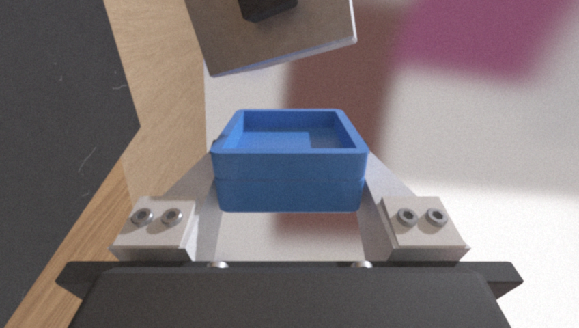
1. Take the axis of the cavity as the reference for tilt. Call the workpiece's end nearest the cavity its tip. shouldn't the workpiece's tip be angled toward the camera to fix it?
no
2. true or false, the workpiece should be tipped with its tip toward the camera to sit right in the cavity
false
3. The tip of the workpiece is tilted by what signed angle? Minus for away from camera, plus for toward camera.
+7°
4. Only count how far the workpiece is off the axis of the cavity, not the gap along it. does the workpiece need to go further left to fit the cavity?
yes
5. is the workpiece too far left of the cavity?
no
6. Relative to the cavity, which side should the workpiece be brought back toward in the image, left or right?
Left
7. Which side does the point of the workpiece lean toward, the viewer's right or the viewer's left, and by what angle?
The viewer's right, 14°
